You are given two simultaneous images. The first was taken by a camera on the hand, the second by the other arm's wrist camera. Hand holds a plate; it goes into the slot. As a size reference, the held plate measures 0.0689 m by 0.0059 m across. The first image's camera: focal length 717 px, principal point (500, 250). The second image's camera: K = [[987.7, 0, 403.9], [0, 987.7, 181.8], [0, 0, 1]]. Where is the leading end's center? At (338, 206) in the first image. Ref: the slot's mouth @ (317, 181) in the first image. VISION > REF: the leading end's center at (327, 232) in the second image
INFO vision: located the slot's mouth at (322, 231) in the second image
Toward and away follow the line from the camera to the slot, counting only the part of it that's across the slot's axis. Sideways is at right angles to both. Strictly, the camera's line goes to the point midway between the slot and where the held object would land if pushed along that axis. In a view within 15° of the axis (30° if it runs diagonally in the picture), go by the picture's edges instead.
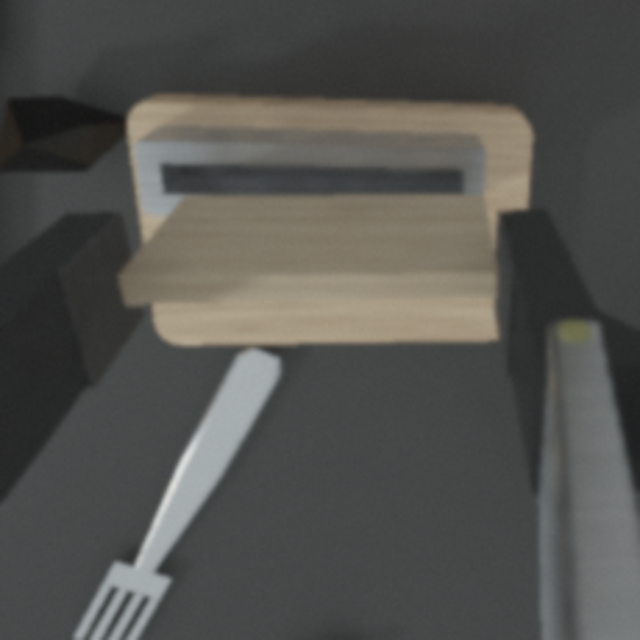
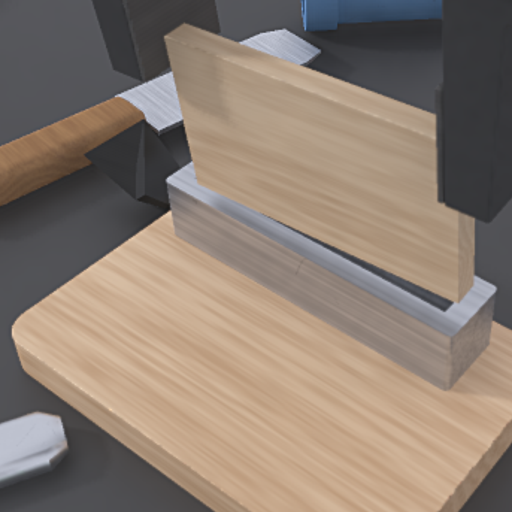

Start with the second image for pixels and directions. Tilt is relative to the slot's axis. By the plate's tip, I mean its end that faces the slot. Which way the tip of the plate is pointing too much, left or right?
It points too much to the right.
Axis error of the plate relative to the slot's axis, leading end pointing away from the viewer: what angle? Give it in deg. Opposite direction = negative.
1
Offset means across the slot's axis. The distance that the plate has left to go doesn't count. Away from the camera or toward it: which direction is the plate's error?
Toward the camera.
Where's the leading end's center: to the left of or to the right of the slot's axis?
Right
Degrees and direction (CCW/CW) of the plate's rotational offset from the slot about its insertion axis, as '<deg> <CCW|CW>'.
2 CCW
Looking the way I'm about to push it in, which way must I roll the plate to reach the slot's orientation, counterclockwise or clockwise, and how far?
Clockwise, 2°.
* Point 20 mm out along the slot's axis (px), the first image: (307, 209)
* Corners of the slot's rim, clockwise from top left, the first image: (159, 163), (465, 169), (464, 198), (163, 194)
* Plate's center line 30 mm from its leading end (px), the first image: (320, 265)
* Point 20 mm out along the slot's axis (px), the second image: (319, 159)
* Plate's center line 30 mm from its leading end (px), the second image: (313, 118)
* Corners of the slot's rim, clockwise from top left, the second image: (194, 177), (217, 162), (465, 290), (444, 312)
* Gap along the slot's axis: 5.6 mm
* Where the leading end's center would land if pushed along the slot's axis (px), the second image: (327, 251)
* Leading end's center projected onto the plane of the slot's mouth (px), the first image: (339, 199)
